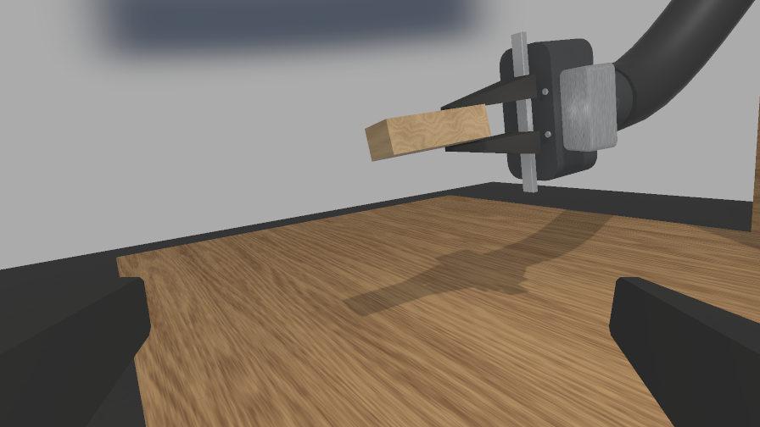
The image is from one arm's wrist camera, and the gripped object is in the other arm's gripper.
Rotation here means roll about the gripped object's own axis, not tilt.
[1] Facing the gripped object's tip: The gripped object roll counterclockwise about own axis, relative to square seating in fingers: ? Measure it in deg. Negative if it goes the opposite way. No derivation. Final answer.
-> 9.3

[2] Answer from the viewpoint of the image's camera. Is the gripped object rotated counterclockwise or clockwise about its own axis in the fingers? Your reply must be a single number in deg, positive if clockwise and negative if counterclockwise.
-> -9.3

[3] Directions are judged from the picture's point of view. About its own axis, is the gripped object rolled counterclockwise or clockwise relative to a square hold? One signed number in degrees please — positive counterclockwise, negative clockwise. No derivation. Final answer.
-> 9.3

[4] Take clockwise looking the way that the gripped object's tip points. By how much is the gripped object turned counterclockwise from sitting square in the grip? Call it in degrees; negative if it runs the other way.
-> -9.3
